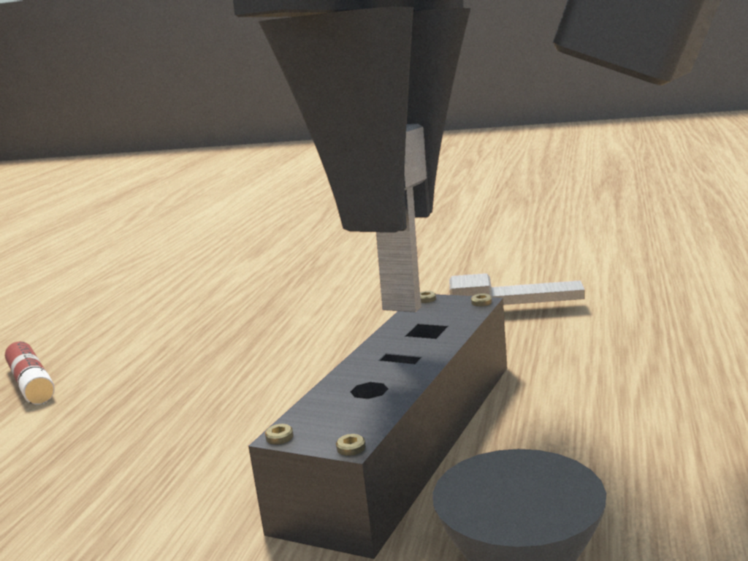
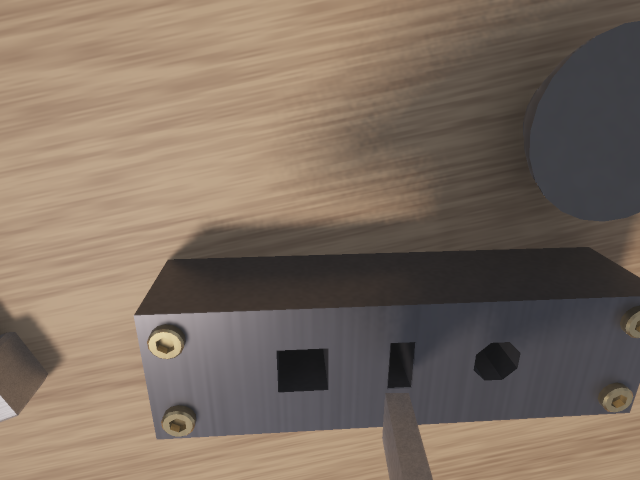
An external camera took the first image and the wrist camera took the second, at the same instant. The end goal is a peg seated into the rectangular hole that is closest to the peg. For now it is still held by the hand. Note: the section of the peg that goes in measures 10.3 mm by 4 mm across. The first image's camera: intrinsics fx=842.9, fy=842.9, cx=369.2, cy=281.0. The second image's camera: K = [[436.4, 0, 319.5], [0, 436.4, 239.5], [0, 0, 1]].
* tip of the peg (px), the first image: (401, 309)
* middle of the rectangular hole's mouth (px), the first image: (400, 358)
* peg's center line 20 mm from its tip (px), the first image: (396, 240)
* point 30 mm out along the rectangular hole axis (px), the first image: (389, 257)
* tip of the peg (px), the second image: (394, 415)
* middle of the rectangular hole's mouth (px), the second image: (401, 366)
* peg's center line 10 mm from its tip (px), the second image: (405, 463)
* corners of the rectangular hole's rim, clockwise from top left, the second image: (391, 343), (415, 342), (411, 387), (387, 388)
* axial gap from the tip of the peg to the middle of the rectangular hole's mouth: 1.32 cm
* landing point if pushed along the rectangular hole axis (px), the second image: (380, 367)
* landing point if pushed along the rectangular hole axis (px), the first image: (406, 352)

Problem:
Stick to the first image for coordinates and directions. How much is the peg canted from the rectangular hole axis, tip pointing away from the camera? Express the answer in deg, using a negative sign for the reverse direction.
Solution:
-3.4

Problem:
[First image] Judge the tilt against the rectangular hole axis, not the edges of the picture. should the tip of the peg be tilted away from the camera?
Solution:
yes

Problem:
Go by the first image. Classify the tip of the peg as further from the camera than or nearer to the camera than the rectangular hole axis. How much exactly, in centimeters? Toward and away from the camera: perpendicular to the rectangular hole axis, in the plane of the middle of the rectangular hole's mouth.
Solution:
further, 0.40 cm

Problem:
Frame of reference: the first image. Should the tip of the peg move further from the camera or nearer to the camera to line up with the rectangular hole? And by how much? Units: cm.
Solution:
nearer, 0.40 cm

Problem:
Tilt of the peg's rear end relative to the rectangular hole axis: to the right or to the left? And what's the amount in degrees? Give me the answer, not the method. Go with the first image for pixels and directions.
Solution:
right, 1.4 degrees
